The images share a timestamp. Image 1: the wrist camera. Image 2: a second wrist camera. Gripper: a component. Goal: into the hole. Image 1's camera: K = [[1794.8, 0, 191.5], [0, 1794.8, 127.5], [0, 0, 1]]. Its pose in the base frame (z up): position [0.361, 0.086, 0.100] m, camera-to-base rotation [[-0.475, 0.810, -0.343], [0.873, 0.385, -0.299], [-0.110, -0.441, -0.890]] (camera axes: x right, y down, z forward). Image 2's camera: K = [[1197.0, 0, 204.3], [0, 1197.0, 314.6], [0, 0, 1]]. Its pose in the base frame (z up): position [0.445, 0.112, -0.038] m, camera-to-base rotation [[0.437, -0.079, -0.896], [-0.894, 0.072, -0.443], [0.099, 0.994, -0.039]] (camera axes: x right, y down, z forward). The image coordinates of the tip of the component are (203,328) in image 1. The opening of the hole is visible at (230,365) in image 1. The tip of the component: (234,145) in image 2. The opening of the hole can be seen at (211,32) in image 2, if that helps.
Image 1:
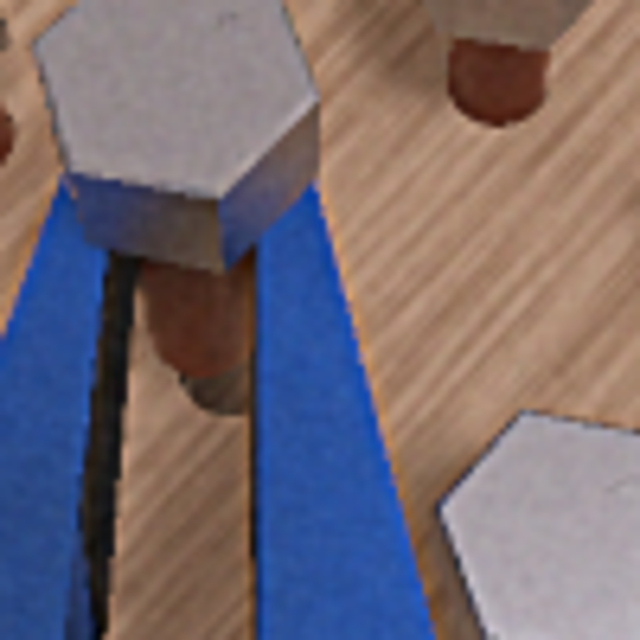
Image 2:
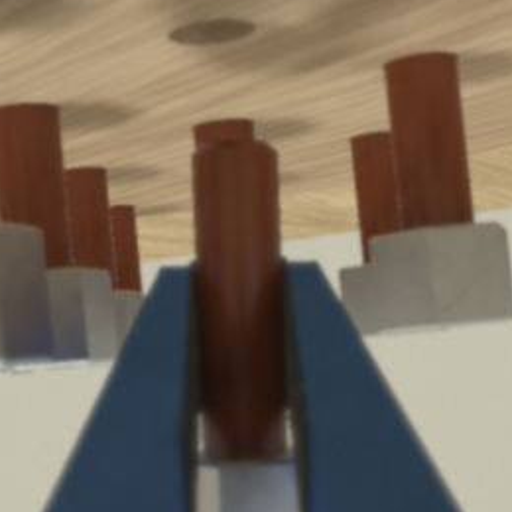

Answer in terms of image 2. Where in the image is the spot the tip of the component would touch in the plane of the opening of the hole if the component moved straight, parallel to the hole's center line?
(222,28)
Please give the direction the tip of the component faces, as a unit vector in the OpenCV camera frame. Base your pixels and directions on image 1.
[0.05, 0.46, 0.89]
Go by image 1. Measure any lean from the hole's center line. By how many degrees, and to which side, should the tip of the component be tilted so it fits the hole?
4° to the right
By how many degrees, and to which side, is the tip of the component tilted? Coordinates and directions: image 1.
4° to the left
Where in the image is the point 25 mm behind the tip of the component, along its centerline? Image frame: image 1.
(191,222)
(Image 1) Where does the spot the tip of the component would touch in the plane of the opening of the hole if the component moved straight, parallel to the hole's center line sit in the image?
(217,376)
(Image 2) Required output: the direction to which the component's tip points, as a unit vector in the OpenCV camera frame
[-0.04, -1.00, 0.02]
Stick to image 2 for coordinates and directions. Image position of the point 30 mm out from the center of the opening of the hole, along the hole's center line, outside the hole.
(236,271)
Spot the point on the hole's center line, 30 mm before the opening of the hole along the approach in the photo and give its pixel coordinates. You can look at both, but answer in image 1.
(200,257)
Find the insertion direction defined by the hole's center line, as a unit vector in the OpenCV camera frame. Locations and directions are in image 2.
[-0.10, -0.99, 0.04]
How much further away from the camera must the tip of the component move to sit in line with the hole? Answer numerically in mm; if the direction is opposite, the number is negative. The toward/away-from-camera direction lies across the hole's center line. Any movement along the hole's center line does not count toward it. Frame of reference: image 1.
+1
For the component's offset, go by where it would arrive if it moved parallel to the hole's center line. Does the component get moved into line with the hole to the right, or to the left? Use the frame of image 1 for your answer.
right
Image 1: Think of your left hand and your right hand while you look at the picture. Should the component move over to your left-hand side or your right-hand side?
It should move over to the right-hand side.
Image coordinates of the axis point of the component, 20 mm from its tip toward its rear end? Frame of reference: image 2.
(240,307)
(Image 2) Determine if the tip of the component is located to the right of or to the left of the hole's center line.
right
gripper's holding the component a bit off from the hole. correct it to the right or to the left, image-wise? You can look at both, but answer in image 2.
to the left
